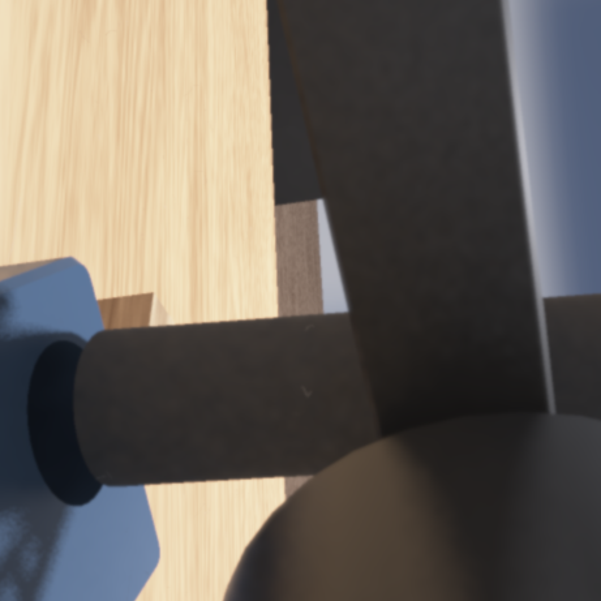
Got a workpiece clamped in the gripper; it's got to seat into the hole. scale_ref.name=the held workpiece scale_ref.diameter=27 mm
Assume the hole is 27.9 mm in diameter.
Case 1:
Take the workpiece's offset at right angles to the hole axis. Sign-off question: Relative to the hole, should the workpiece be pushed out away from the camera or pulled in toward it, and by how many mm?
In toward the camera, 3.8 mm

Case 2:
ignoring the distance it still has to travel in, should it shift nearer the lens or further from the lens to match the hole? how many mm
nearer the lens, 3.8 mm
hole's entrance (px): [74, 422]

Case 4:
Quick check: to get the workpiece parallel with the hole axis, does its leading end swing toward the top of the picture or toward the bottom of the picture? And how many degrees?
down, 3.2 degrees
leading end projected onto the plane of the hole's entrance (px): [84, 411]
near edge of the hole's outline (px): [28, 428]
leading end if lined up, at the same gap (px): [103, 418]
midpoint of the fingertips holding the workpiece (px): [460, 357]
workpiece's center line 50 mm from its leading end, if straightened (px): [401, 372]
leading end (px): [112, 408]
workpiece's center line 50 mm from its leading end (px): [403, 388]
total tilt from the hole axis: 3.2 degrees
